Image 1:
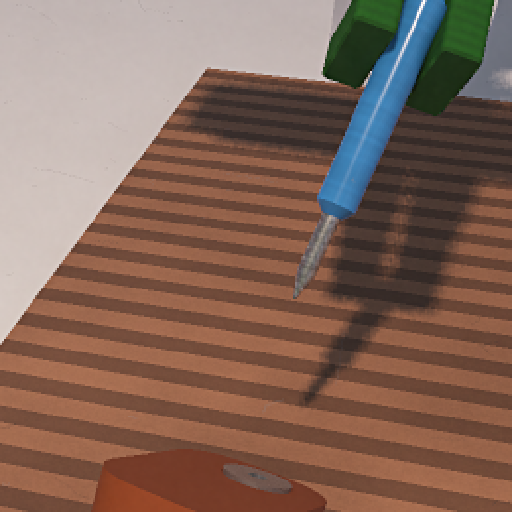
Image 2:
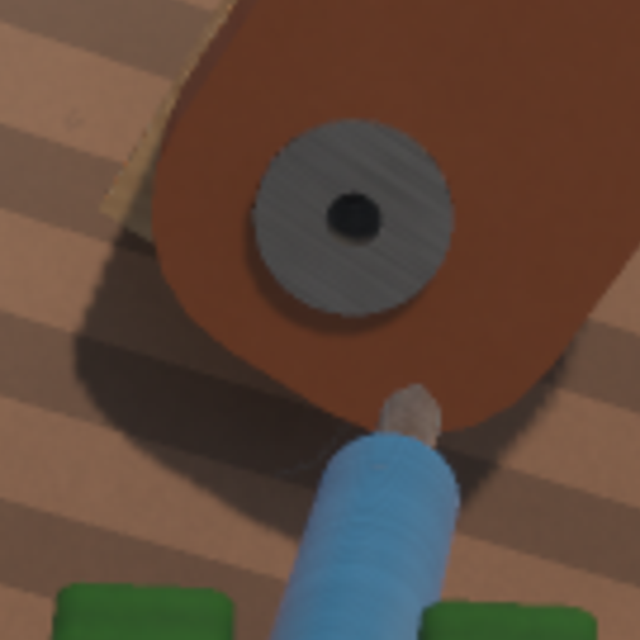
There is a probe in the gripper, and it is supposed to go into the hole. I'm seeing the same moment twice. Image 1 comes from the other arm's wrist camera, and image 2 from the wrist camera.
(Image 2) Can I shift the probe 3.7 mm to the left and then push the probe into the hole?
Not yet. Swing the probe's tail end 6.8° to the right, pivoting on its tip. Then make that move, and push it straight in.
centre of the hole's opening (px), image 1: [258, 476]
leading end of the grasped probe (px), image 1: [294, 299]
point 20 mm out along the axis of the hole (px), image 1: [288, 380]
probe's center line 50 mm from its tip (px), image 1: [411, 36]
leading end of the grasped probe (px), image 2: [419, 387]
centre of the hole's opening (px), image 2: [353, 220]
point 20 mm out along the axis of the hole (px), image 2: [355, 306]
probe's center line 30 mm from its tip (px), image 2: [366, 582]
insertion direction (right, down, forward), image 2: [-0.04, -0.42, 0.91]
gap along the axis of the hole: 34.9 mm
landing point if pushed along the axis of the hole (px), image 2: [405, 224]
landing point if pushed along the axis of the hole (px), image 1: [240, 471]
